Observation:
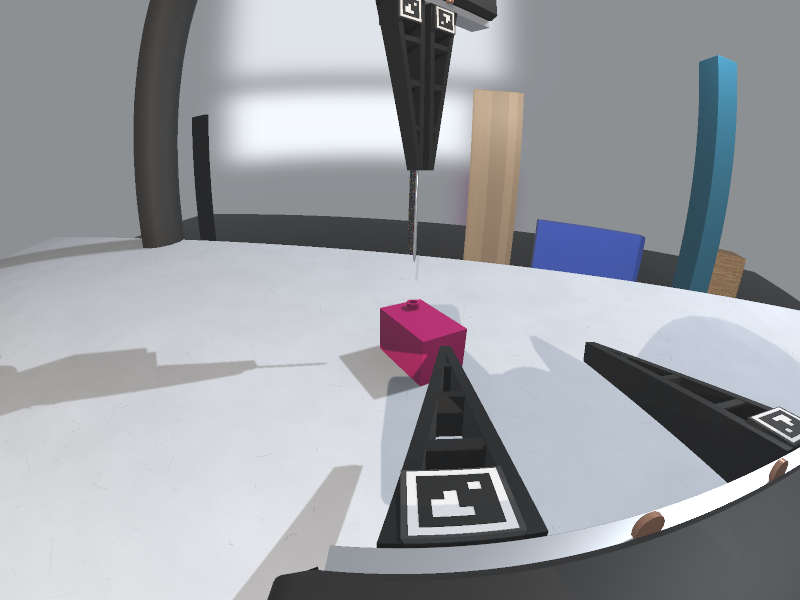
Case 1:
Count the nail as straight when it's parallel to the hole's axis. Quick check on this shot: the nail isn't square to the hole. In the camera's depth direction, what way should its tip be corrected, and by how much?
Away from the camera, 13°
